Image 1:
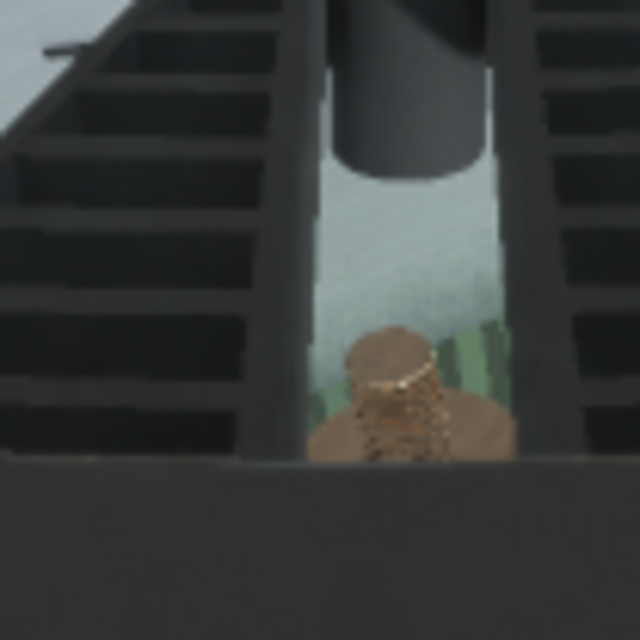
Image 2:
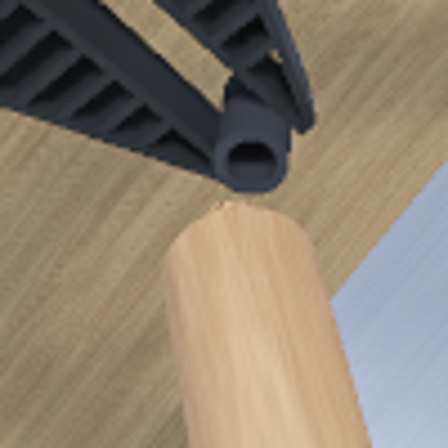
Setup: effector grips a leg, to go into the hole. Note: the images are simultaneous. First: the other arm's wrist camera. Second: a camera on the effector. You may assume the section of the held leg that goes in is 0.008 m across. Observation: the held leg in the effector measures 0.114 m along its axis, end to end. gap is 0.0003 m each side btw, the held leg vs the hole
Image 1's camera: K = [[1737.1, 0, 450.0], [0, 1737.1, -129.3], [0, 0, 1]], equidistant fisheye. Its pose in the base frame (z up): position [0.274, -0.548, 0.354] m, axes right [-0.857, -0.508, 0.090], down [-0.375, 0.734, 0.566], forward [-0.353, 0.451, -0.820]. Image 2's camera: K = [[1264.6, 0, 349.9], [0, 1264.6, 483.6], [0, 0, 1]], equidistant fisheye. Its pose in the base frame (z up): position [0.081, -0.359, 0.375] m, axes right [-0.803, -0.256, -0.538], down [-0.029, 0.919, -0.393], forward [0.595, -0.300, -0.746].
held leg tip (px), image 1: (388, 354)
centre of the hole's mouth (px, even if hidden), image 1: (407, 144)
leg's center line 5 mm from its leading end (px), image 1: (396, 395)
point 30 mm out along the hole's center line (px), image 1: (410, 432)
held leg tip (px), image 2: (227, 221)
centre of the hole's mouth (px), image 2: (251, 162)
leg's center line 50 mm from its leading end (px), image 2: (276, 431)
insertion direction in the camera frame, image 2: [-0.02, -0.68, 0.73]
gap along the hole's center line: 19.7 mm
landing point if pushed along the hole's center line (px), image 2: (235, 161)
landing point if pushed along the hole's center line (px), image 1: (384, 155)
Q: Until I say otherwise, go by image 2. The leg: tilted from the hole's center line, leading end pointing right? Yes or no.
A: no
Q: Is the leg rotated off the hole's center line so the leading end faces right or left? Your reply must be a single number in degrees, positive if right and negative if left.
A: -10
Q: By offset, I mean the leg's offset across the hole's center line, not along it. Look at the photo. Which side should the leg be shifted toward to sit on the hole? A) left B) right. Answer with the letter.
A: B
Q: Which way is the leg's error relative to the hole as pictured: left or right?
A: Left
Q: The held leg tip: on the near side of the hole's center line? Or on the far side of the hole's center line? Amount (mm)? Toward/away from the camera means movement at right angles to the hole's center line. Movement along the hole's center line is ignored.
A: 0.0 mm
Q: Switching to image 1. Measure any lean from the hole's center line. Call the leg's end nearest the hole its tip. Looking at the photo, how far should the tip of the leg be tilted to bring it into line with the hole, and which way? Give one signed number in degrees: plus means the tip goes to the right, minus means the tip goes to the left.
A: 8°
